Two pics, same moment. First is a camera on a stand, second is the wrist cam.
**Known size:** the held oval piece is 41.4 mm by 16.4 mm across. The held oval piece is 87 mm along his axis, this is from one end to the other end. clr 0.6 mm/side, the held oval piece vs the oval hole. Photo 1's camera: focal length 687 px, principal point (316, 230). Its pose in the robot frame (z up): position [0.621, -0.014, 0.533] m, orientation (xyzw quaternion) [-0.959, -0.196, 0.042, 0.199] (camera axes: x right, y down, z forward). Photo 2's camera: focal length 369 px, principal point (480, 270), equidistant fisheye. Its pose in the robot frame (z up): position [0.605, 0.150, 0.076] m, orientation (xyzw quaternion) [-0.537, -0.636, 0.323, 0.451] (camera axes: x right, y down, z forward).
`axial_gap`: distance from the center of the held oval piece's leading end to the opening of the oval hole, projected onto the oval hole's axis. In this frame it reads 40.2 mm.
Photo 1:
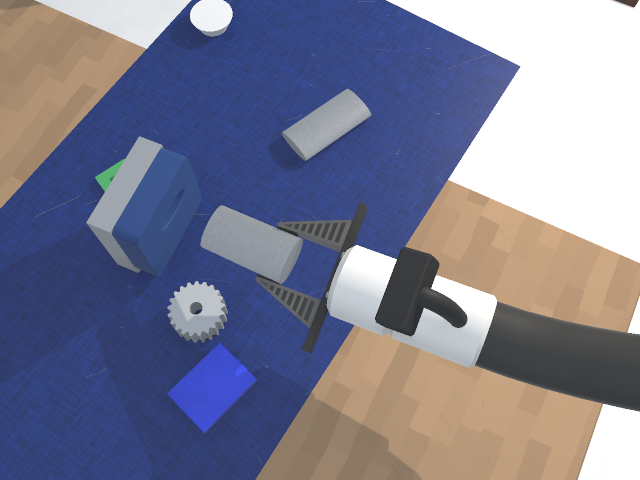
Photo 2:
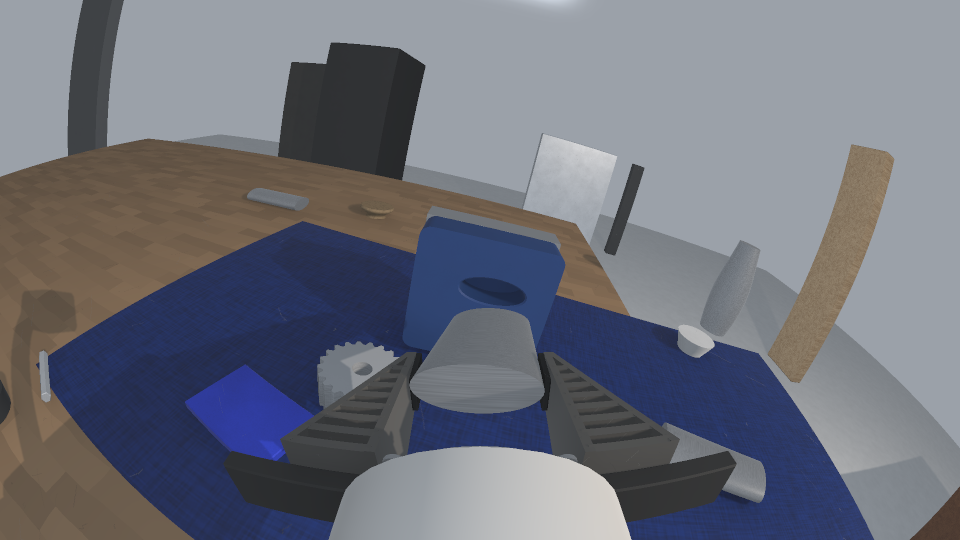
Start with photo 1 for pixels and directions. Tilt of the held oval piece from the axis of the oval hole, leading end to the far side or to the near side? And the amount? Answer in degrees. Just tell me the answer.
Far side, 18 deg

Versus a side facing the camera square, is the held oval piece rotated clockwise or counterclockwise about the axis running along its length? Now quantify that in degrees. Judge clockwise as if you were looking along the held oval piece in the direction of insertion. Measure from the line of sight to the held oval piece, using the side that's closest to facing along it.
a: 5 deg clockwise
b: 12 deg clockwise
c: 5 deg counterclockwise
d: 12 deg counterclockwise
a

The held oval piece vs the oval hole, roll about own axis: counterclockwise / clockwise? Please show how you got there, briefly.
Across its leading end, its midline runs from (201, 246) to (222, 206)
Matched to the oval hole, that would run from (199, 244) to (224, 208)
So it's rolled about 13° counterclockwise
Answer: Counterclockwise

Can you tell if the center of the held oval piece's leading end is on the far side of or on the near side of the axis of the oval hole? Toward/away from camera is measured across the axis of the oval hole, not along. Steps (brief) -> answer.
Photo 1: leading end at (212, 226), oval hole at (173, 208)
Photo 2: leading end at (490, 323), oval hole at (492, 292)
Let g be the gap along the axis, d the offset away from photo 1's camera, and s the offset downward in photo 1
s ≈ 1.5 mm
In photo 1 it looks 36.7 mm out along the axis: 0.94 g + 0.35 d = 36.7
In photo 2 it looks 16.0 mm out along the axis: 0.45 g + 0.89 d + 0.05 s = 16.0
Solving: g = 39.9 mm, d = -2.3 mm
Answer: Near side

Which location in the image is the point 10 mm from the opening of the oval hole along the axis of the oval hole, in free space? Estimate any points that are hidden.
(183, 212)

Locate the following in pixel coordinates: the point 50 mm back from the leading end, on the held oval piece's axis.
(256, 245)

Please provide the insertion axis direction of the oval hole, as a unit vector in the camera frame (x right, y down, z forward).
[-0.92, -0.36, 0.16]

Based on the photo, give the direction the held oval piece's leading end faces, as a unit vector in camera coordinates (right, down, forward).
[-0.82, -0.34, 0.46]

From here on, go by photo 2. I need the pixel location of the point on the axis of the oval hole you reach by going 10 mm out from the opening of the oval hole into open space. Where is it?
(492, 300)

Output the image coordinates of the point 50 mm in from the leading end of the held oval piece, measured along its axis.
(484, 352)

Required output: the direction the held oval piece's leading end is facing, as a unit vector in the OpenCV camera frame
[0.08, -0.09, 0.99]

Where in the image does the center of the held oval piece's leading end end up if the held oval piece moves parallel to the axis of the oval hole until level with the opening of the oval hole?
(489, 289)

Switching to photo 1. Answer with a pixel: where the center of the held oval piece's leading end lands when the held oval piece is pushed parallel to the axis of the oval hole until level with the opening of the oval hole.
(172, 210)

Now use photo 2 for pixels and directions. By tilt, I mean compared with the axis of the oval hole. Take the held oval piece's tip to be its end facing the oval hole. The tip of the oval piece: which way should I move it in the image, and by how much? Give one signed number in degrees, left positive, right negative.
3°
